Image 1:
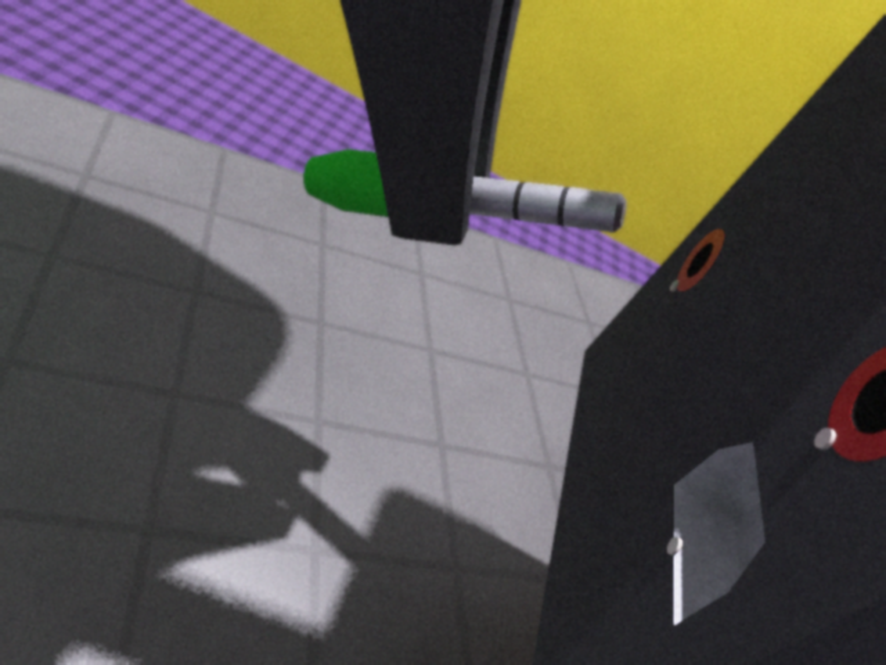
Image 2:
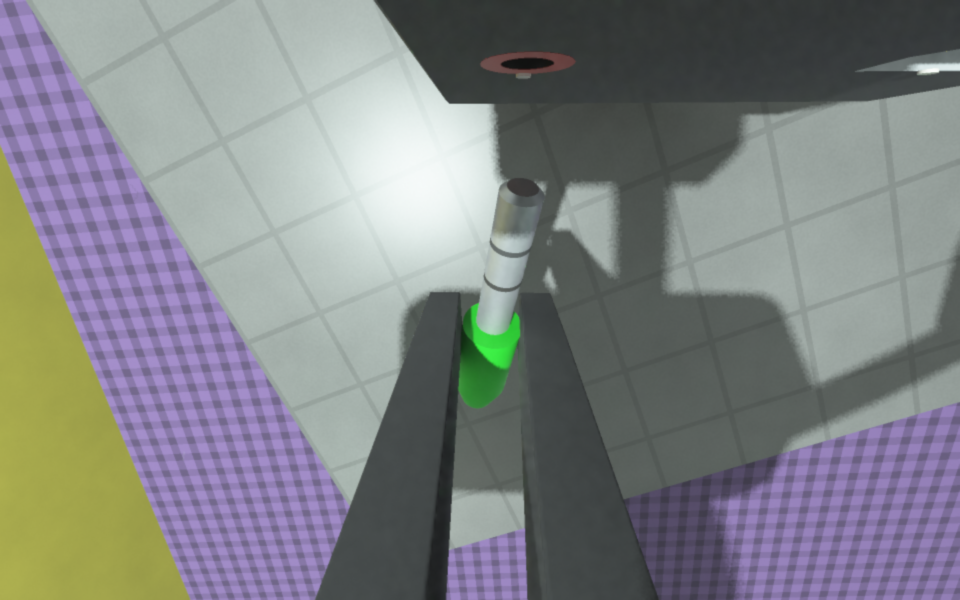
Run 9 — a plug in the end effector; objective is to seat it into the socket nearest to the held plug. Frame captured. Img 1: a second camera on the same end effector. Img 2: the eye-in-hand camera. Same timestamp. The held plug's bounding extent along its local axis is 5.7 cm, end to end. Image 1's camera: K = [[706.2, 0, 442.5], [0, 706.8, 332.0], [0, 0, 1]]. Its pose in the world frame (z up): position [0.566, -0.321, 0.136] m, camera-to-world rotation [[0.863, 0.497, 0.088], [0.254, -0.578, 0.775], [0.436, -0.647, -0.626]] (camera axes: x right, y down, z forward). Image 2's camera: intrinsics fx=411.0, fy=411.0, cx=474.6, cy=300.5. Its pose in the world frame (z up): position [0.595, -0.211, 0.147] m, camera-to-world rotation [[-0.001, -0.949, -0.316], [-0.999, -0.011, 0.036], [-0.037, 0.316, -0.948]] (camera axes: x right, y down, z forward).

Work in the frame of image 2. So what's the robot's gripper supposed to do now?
Swing the plug's back end 9° right and 30° closer to the camera, pivoting on its leading end. Then slide it straight in.
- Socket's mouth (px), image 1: (699, 260)
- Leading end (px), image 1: (623, 213)
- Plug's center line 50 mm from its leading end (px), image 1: (347, 180)
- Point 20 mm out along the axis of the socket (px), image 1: (595, 196)
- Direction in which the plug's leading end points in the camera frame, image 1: [0.93, 0.18, -0.33]
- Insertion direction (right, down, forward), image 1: [0.86, 0.50, 0.09]
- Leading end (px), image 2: (523, 187)
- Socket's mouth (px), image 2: (527, 63)
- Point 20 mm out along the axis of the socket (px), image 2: (521, 227)
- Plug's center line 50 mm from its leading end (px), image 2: (480, 378)
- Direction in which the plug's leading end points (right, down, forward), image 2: [0.11, -0.66, -0.75]
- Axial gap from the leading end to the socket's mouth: 14.6 mm
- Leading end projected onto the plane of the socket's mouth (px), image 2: (527, 63)
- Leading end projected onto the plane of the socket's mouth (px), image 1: (699, 260)
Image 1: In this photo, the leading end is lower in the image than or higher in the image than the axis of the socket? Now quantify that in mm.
0.0 mm
